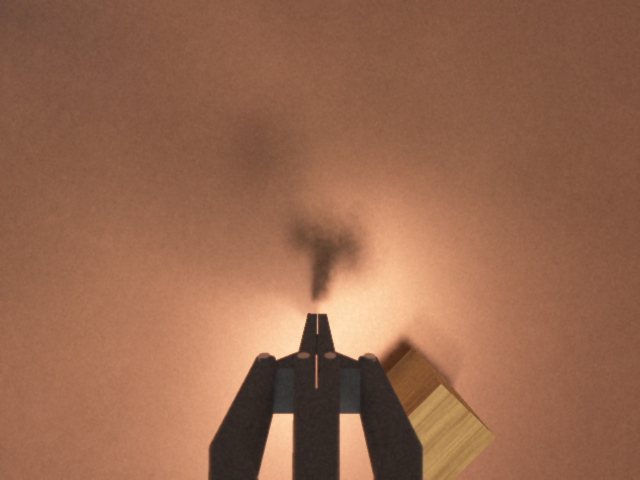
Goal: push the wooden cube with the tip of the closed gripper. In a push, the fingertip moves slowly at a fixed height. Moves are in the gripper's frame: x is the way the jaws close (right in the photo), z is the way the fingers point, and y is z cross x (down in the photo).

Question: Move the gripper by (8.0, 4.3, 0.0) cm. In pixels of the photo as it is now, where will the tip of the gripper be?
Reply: (444, 395)

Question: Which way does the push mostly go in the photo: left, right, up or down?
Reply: right

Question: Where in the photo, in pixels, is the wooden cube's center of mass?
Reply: (424, 410)

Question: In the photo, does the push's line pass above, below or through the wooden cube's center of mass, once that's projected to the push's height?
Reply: Above it

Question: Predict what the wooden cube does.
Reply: It slides, and turns clockwise by about 45° (seen from above).
